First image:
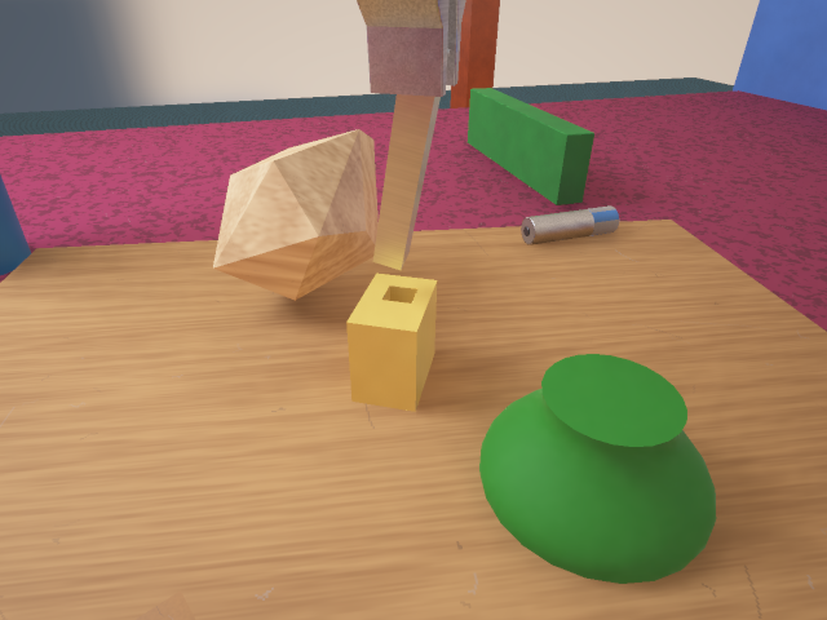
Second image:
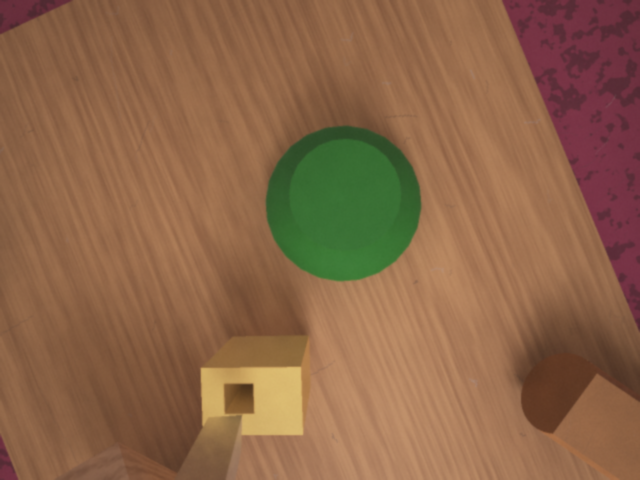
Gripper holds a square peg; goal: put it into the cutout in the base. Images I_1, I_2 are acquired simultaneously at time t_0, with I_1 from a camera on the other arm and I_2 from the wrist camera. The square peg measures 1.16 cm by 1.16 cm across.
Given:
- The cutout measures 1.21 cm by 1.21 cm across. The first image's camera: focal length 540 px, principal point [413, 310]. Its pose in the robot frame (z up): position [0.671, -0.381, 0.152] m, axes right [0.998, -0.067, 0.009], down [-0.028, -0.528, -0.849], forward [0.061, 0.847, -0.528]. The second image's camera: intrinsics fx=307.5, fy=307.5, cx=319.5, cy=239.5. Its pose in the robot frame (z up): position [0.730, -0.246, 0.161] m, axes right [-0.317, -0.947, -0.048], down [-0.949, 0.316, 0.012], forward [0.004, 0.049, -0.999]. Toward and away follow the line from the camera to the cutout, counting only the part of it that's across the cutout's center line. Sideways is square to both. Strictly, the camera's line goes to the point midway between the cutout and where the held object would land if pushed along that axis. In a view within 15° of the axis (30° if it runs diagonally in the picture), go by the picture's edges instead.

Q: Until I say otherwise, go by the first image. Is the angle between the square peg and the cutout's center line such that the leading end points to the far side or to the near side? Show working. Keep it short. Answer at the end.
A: If it were straight, the square peg would be seen about 64° from end-on
It's seen about 49° from end-on
Its back end leans 64 - 49 = 15° to the near side, so its leading end points to the far side
Answer: Far side
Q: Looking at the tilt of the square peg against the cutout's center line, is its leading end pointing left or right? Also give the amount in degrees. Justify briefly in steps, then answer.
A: Leading end at [391, 257]
50 mm back along its center line: [410, 144]
If it were straight, that would be at [389, 128]
The difference has a component of 21.0 px right
At about 2.94 px/mm, that's 21.0 / 2.94 = 7.1 mm
Its back end leans asin(7.1 / 50) = 8° that way, so its leading end points left
Answer: Left, 8 deg
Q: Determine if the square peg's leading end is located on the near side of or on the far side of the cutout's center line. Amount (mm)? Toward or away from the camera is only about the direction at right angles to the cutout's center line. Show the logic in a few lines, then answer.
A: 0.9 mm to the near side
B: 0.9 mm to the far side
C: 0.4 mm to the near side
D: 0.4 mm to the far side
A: The first image: leading end at [391, 257], cutout at [400, 294]
The second image: leading end at [224, 434], cutout at [238, 398]
Let g be the gap along the axis, d the offset away from the first image's camera, and s the offset to the right in the first image
s ≈ -3.6 mm
In the first image it looks 14.6 mm out along the axis: 0.86 g + 0.5 d = 14.6
In the second image it looks 2.0 mm across the axis (right is positive): -0.68 d - 0.73 s = 2.0
Solving: g = 16.4 mm, d = 0.9 mm
Answer: B
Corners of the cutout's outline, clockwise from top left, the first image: [390, 285], [417, 288], [411, 303], [382, 299]
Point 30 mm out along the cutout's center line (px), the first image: [400, 226]
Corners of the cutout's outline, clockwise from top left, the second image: [223, 384], [253, 383], [254, 413], [224, 413]
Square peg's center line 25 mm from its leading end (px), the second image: [211, 472]
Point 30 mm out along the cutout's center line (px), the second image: [208, 450]
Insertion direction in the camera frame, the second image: [0.05, -0.01, 1.00]
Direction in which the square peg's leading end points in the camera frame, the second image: [-0.15, 0.20, 0.97]
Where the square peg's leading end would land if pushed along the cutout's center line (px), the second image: [239, 407]
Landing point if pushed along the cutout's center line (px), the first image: [391, 293]
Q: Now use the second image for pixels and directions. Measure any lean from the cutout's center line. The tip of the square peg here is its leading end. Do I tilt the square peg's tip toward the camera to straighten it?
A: Yes.
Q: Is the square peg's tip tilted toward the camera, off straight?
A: No.
